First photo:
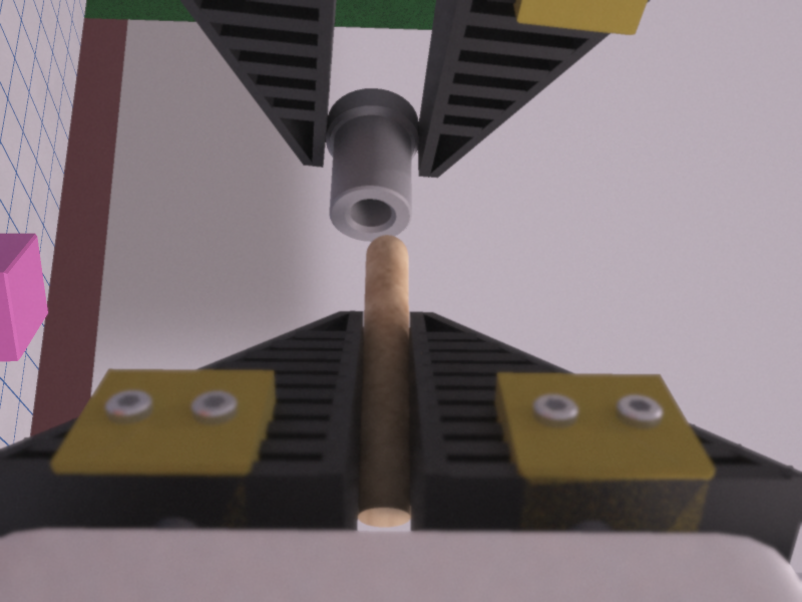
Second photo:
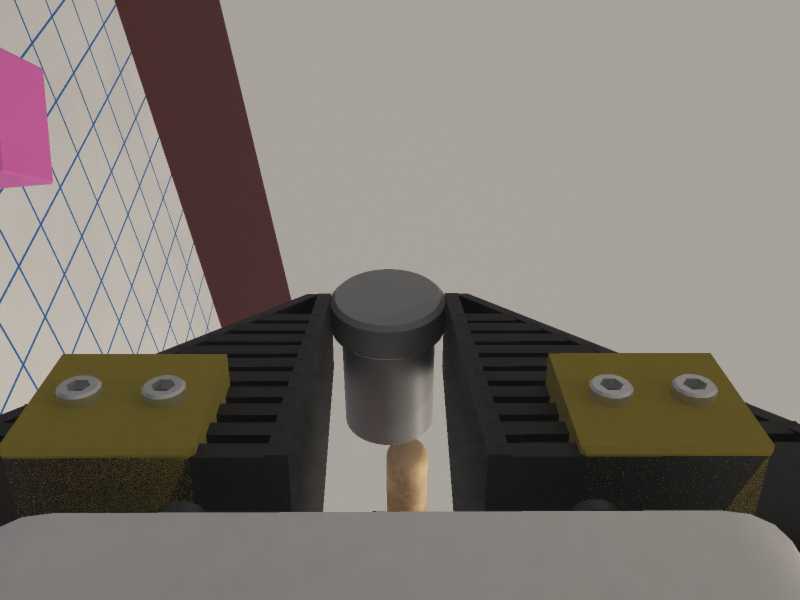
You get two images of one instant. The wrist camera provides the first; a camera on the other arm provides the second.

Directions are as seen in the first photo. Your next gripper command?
Shift the held dowel 3 mm left. Then slide it straight in.
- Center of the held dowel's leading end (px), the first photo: (387, 240)
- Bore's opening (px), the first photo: (370, 216)
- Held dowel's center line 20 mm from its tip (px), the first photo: (386, 338)
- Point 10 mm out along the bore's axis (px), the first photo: (369, 261)
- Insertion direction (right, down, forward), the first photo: [0.00, -0.81, 0.58]
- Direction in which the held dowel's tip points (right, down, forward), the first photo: [0.00, -0.81, 0.58]
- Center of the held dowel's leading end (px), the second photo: (406, 442)
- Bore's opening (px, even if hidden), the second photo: (389, 417)
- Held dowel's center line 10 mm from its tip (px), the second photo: (406, 484)
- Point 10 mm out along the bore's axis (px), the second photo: (390, 461)
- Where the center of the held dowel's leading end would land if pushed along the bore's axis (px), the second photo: (406, 418)
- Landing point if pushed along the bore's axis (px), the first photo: (387, 216)
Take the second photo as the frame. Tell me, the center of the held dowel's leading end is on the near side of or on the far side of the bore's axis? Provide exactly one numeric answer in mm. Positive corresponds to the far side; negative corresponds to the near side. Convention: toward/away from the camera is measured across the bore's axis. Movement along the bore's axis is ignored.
0
